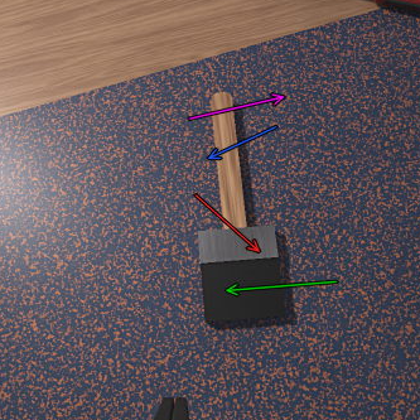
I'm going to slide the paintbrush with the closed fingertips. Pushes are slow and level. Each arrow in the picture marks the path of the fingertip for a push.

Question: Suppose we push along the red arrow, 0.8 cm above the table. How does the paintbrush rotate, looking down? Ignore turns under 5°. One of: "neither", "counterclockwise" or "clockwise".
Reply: neither
